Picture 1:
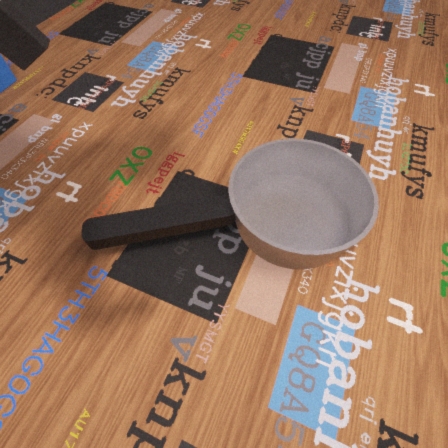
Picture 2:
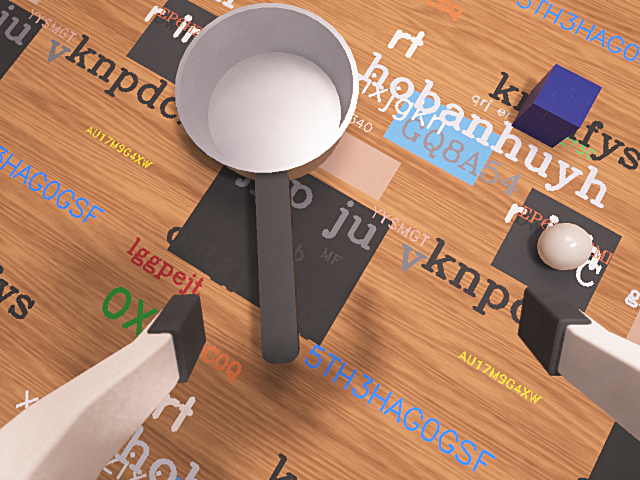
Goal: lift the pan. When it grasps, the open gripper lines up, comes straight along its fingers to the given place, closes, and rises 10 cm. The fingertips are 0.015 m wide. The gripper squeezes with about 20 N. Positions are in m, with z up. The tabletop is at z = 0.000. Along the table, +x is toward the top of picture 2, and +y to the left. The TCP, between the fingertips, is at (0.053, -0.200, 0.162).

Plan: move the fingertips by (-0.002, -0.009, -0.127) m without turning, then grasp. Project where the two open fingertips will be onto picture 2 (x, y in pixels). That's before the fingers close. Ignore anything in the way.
(279, 317) and (439, 314)

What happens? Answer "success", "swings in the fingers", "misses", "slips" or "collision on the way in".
collision on the way in
